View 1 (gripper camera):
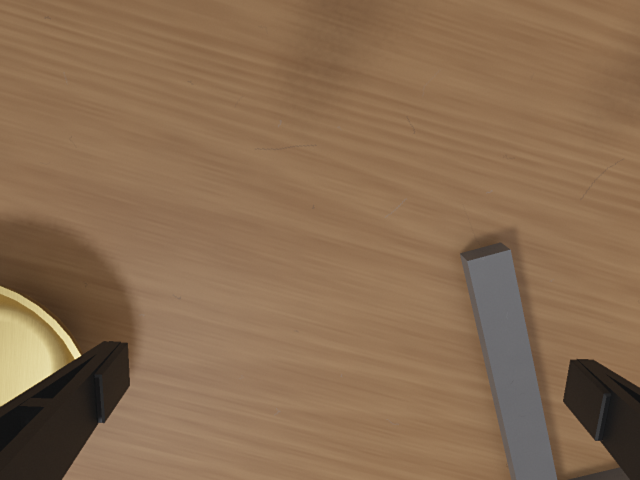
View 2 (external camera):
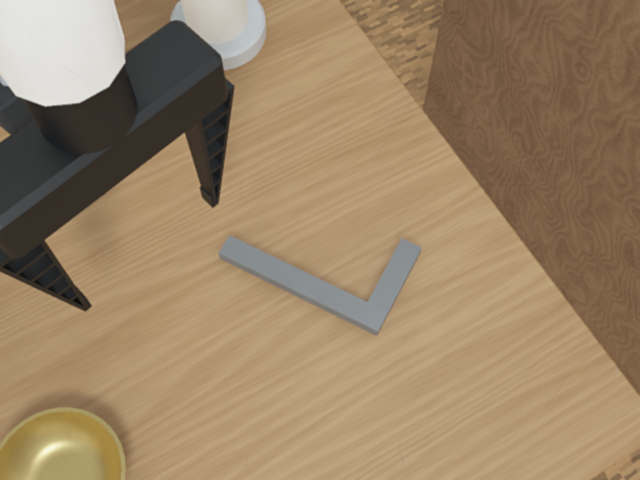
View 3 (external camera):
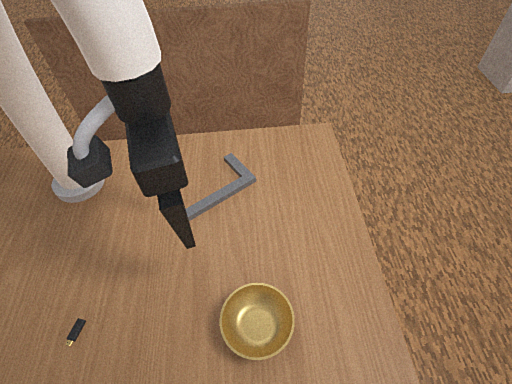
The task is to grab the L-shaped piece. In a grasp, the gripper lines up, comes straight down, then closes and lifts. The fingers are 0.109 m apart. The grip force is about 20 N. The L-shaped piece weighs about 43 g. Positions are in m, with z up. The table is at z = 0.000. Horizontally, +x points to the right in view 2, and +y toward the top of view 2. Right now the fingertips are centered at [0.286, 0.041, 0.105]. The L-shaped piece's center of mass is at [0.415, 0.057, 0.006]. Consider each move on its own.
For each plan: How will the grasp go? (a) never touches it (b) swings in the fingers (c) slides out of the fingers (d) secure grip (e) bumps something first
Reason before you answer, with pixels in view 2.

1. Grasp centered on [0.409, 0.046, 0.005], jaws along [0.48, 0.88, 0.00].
Open fingertips: [289, 351] and [353, 242]
Their height above the table: 0.005 m
Way in: clear.
The fingers overlap it by 0.007 m from their tips.
Width at the pads: 0.018 m
Once gripped, the pads press on it head-on.
Weight: about 43 g
Center of mass: [330, 282], 0.013 m horizontally from the middle of where it's gripped
The pads can hold that.
Answer: d

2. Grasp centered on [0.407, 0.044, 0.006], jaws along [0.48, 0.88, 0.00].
Open fingertips: [286, 353] and [351, 244]
Their height above the table: 0.006 m
Way in: clear.
The fingers overlap it by 0.006 m from their tips.
Width at the pads: 0.018 m
Once gripped, the pads press on it head-on.
Weight: about 43 g
Center of mass: [330, 282], 0.013 m horizontally from the middle of where it's gripped
The pads can hold that.
Answer: d

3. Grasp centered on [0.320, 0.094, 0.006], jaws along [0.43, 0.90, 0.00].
Open fingertips: [184, 296] and [246, 190]
Their height above the table: 0.006 m
Way in: clear.
Between the pads: nothing. They close 0.002 m to the side of it.
Answer: a
